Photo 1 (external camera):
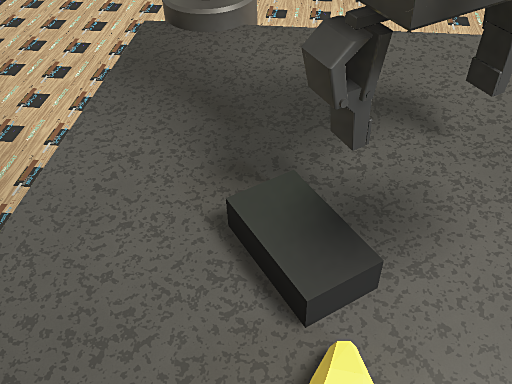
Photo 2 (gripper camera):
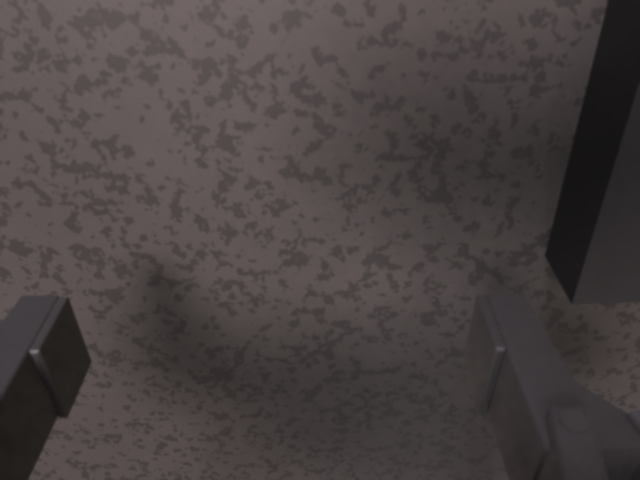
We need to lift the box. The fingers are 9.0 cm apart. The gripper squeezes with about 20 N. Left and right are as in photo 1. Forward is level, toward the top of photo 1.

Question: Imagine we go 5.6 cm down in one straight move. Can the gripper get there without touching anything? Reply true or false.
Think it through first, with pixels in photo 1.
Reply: Path of the gripper's tip: [420, 110] to [404, 181]
Height above the table: 4.1 cm to -1.5 cm
After 4.1 cm, a finger hits the table at [337, 179].
Answer: false
